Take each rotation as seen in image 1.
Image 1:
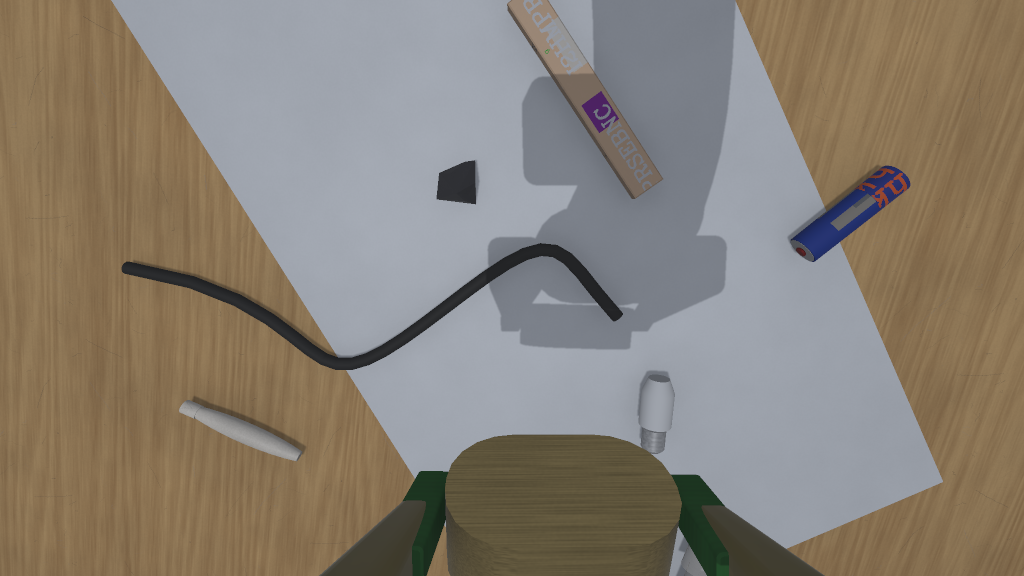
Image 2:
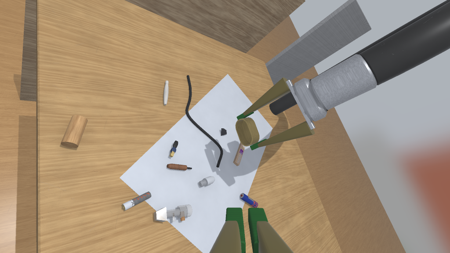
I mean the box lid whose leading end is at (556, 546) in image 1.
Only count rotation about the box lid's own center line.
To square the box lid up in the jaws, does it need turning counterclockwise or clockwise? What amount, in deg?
clockwise, 4°
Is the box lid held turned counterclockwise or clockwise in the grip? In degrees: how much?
counterclockwise, 4°
